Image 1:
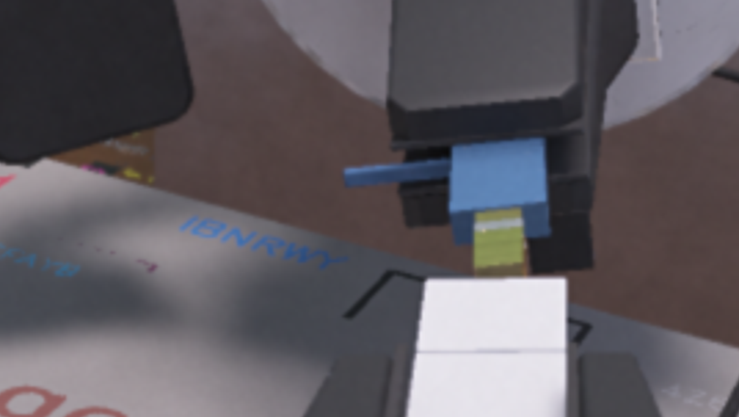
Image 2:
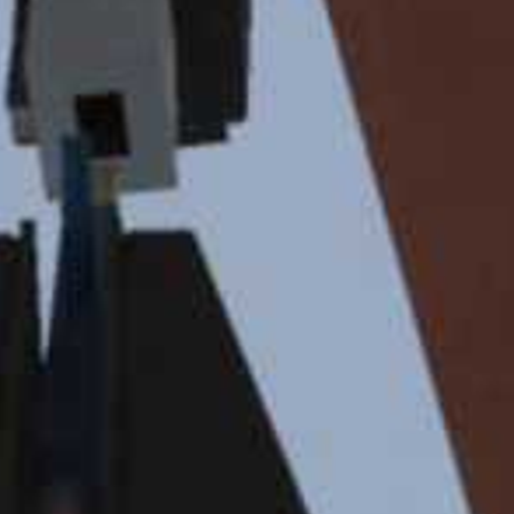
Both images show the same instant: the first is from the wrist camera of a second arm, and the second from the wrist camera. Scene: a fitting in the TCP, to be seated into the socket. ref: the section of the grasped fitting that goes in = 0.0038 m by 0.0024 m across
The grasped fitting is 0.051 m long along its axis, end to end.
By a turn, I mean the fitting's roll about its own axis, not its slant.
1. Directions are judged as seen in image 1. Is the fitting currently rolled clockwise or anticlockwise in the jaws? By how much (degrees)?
0.0°
